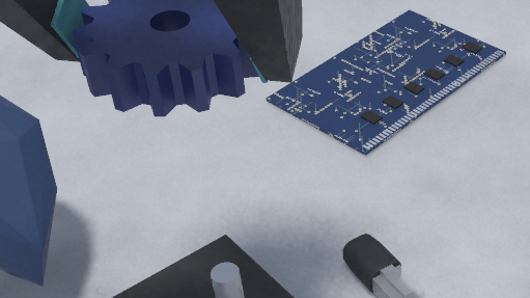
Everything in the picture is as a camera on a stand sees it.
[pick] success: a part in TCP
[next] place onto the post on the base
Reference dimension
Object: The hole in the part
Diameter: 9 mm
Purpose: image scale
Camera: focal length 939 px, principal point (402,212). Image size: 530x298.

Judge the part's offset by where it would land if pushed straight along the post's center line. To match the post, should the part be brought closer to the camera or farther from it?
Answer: Closer
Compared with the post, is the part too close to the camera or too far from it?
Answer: Too far
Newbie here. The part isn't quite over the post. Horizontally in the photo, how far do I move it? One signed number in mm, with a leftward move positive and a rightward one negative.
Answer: -0.7 mm
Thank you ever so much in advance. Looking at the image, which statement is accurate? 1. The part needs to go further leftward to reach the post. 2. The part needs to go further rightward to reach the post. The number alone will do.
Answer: 2
